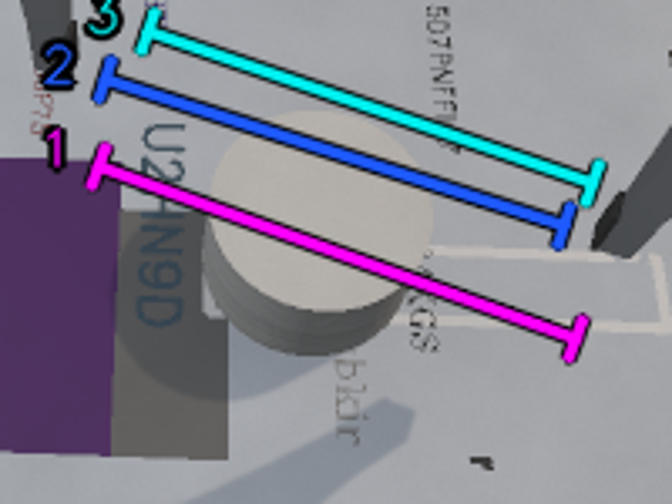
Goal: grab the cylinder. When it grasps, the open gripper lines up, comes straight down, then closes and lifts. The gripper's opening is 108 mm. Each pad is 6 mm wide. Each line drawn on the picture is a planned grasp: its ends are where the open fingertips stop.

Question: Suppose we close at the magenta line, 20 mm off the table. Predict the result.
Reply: It's held firmly, and lifts cleanly.
